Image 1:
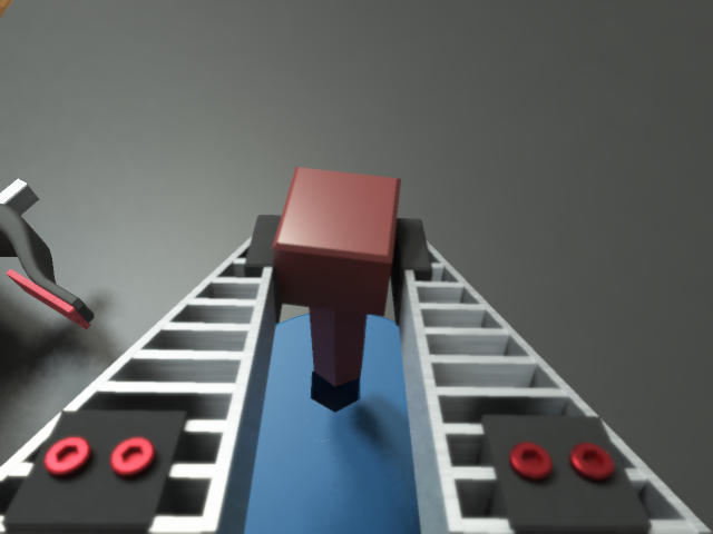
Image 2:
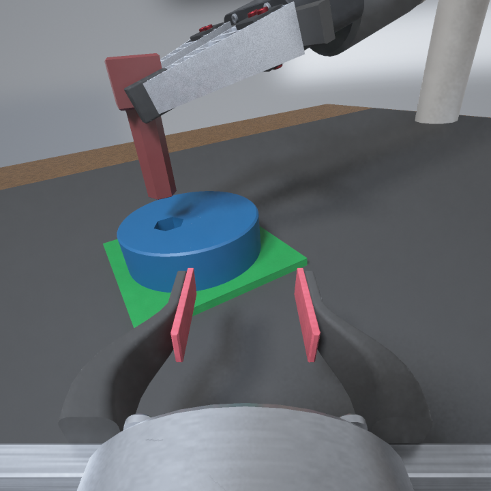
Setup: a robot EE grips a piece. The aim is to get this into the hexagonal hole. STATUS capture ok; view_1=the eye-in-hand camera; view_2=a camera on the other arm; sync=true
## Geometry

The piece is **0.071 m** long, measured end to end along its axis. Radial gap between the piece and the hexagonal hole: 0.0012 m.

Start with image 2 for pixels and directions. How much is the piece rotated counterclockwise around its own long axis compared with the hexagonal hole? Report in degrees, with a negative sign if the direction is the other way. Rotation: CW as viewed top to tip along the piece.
-7.4
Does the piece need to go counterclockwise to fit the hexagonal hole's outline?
Yes
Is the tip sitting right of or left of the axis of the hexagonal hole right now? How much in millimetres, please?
right, 0.5 mm
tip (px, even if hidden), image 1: (339, 362)
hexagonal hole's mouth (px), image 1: (335, 385)
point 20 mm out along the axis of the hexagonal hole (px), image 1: (336, 358)
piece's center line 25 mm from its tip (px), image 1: (339, 321)
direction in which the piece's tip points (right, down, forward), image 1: [-0.03, 0.59, 0.80]
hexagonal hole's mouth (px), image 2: (169, 223)
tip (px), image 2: (162, 194)
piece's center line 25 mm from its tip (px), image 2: (152, 152)
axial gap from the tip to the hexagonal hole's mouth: 19.2 mm
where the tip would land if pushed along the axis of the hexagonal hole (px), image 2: (169, 222)
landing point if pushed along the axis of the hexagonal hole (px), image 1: (338, 387)
